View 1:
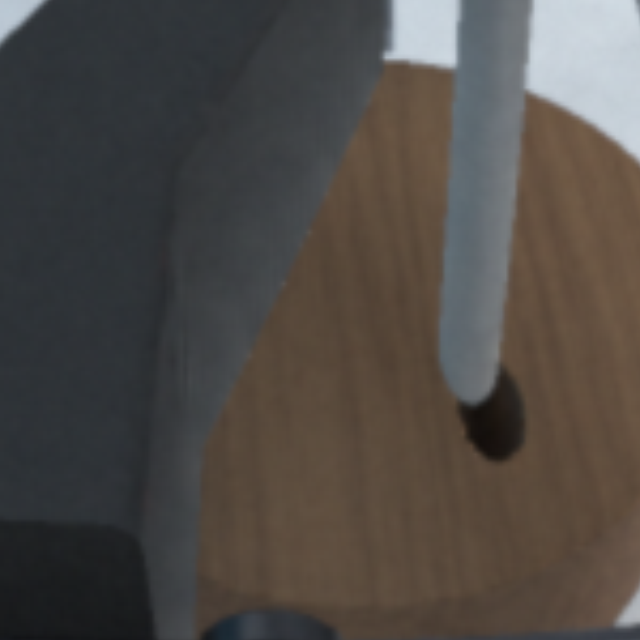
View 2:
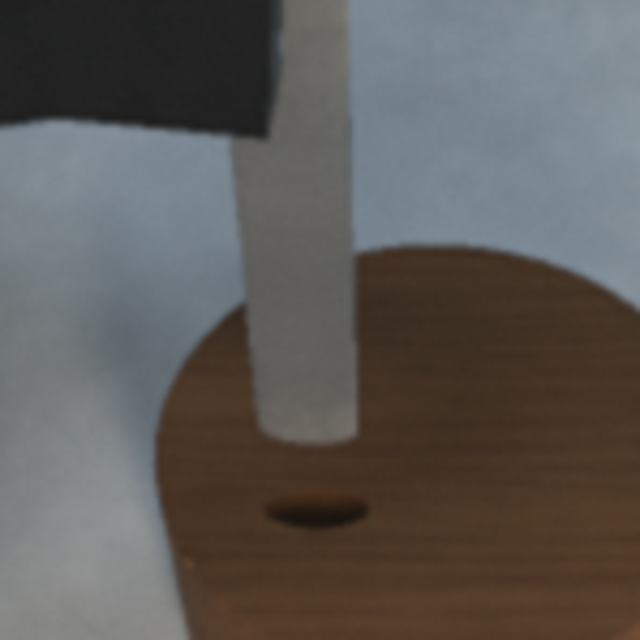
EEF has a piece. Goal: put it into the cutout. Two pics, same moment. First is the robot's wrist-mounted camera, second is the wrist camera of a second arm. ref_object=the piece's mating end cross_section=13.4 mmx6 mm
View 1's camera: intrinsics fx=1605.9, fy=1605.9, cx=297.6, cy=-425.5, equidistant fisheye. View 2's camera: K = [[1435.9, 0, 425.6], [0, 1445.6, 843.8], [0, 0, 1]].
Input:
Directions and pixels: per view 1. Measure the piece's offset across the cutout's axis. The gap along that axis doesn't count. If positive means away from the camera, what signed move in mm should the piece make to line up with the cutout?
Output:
+1.5 mm

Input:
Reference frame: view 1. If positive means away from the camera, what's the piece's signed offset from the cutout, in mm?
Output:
-1.5 mm

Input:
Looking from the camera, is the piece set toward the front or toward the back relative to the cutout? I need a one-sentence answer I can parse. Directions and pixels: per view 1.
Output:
It is set toward the front.

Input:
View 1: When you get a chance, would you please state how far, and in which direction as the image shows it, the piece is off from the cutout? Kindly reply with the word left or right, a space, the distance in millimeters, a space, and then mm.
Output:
left 3.1 mm

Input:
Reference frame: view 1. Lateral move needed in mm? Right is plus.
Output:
3.1 mm
